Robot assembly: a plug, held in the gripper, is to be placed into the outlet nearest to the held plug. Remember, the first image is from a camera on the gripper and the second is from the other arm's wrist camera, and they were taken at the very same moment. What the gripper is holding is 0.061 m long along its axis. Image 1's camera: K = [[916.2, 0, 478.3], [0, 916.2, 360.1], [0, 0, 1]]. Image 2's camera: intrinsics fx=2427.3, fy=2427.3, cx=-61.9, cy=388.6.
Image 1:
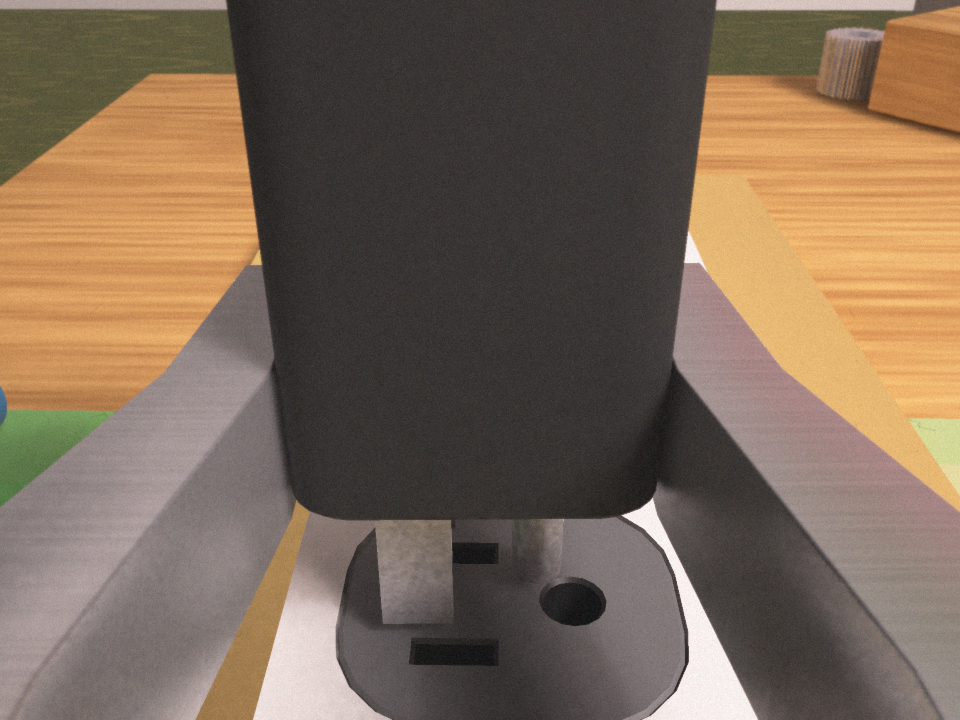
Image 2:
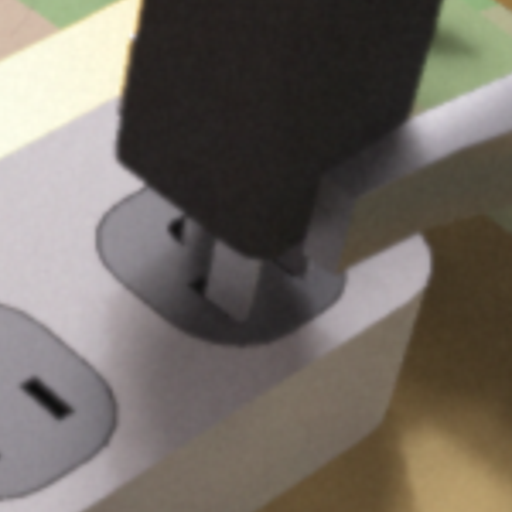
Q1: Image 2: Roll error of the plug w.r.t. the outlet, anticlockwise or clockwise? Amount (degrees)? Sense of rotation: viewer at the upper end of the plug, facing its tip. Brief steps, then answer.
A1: Across its tip, its midline runs from (186, 233) to (275, 301)
Matched to the outlet, that would run from (187, 233) to (274, 302)
So it's rolled about 2° anticlockwise
Answer: 2° anticlockwise

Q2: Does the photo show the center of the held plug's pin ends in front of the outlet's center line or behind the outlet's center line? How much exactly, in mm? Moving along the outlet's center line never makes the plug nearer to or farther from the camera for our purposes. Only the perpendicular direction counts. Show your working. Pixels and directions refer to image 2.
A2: Image 2: tip at (230, 267), outlet at (221, 255)
Image 1: tip at (475, 570), outlet at (510, 599)
Let g be the gap along the axis, d the offset away from image 2's camera, and s the offset to the right in image 2
s ≈ 1.5 mm
In image 2 it looks -1.3 mm out along the axis: 0.73 g + 0.68 d = -1.3
In image 1 it looks 2.7 mm out along the axis: 0.7 g - 0.57 d - 0.43 s = 2.7
Solving: g = 1.7 mm, d = -3.8 mm
Answer: 3.8 mm in front

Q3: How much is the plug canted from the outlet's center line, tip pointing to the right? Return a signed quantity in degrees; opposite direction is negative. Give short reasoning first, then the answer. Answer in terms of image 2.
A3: Tip at (230, 267)
30 mm back along its center line: (269, 95)
If it were straight, that would be at (269, 95)
The difference has a component of 0.0 px to the right
At about 8.04 px/mm, that's 0.0 / 8.04 = 0.0 mm
Its upper end leans asin(0.0 / 30) = 0° that way
Answer: 0
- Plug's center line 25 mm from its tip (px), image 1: (473, 345)
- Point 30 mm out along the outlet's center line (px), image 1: (516, 322)
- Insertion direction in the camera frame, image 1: [0.00, 0.86, 0.51]
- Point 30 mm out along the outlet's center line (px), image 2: (258, 85)
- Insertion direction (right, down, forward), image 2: [-0.07, 0.68, 0.73]
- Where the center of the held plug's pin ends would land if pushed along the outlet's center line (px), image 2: (228, 276)
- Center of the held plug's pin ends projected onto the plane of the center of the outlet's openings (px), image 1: (475, 582)
